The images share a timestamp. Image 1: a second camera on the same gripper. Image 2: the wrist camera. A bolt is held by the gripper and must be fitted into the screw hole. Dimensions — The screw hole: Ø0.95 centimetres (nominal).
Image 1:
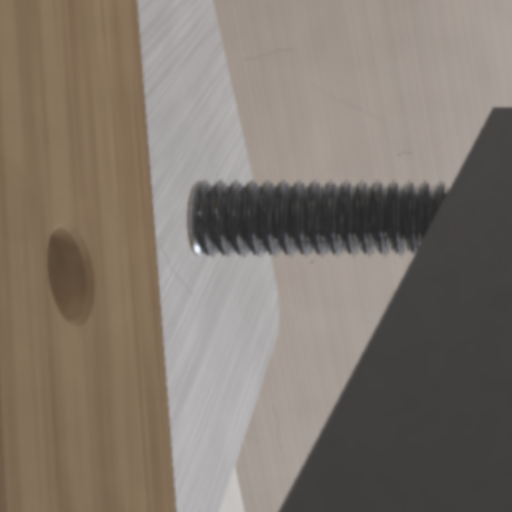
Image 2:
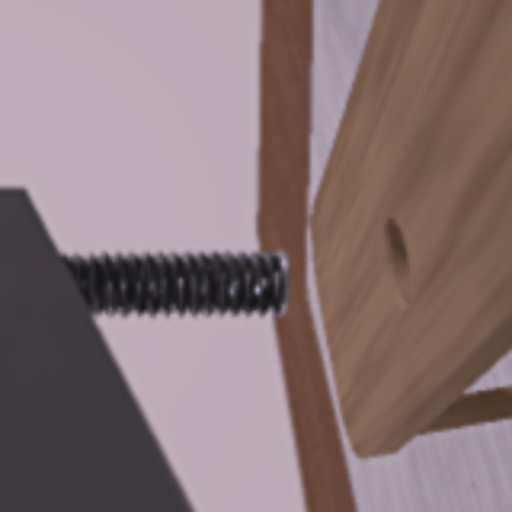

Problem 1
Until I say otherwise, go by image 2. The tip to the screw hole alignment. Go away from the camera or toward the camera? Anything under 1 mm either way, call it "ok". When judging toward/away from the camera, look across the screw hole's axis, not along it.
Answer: Toward
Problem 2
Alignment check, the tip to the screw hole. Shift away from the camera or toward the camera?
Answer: Toward
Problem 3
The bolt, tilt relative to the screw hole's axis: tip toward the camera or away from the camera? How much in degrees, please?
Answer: 6 degrees away
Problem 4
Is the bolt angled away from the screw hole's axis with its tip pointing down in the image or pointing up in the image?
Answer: Down
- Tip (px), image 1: [196, 218]
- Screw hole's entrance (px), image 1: [71, 273]
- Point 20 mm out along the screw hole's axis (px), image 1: [264, 243]
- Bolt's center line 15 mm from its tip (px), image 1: [344, 218]
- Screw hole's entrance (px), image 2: [397, 263]
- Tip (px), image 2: [283, 284]
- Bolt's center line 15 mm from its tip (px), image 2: [156, 284]
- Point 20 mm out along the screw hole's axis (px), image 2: [227, 290]
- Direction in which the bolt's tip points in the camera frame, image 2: [1.00, 0.00, 0.00]
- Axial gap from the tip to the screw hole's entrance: 13.0 mm
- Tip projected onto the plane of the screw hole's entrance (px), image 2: [390, 267]
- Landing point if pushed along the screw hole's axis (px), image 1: [72, 238]
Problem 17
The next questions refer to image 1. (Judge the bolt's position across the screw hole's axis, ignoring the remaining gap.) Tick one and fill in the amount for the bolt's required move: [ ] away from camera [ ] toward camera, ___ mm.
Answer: Toward camera, 1.6 mm
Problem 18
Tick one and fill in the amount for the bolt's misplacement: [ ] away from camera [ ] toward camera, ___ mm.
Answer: Away from camera, 1.6 mm
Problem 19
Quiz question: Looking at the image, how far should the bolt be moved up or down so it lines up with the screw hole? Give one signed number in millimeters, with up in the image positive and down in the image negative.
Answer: -3.5 mm
